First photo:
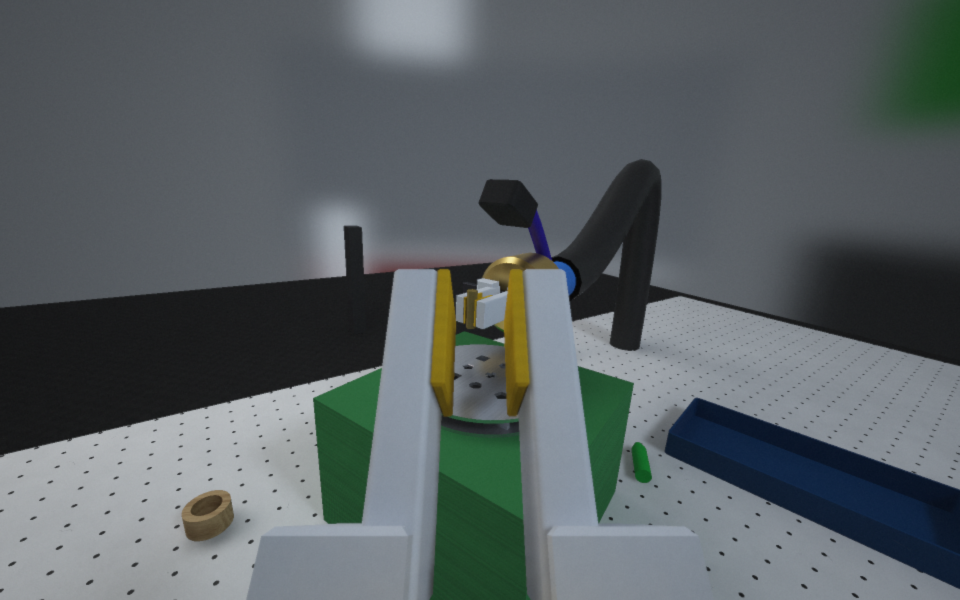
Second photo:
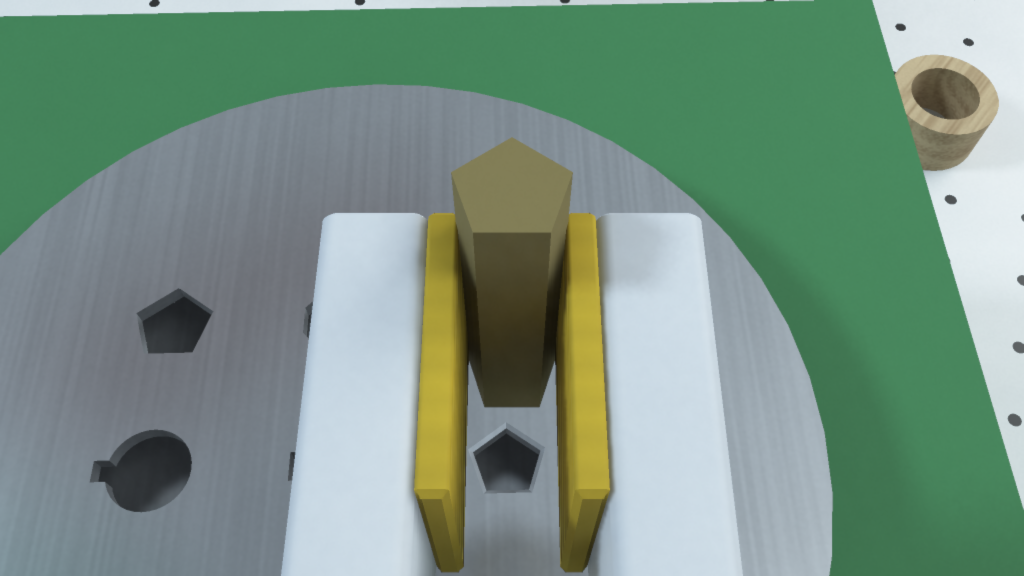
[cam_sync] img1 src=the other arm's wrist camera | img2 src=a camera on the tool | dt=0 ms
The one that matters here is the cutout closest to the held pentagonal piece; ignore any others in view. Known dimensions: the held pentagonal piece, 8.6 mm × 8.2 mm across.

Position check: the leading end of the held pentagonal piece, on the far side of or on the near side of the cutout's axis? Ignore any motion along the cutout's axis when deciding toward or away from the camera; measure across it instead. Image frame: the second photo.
Near side

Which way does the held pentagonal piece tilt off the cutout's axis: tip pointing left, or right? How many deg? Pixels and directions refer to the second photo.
0.0°
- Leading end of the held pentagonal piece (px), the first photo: (471, 327)
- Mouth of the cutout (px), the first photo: (468, 366)
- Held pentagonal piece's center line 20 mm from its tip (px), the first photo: (471, 304)
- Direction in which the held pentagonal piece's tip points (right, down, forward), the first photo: [-0.04, 0.96, 0.28]
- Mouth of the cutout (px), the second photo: (507, 460)
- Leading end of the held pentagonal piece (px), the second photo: (511, 373)
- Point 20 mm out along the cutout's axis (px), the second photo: (506, 402)
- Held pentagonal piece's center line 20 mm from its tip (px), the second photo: (511, 271)
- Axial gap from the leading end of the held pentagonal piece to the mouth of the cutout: 34 mm
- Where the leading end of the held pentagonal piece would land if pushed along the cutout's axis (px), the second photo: (511, 480)
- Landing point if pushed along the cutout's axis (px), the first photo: (469, 365)

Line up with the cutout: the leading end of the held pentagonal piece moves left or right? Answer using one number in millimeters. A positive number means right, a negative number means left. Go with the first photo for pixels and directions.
-1

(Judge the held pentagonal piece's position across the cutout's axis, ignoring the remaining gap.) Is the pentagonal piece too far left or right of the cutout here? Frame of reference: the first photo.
right
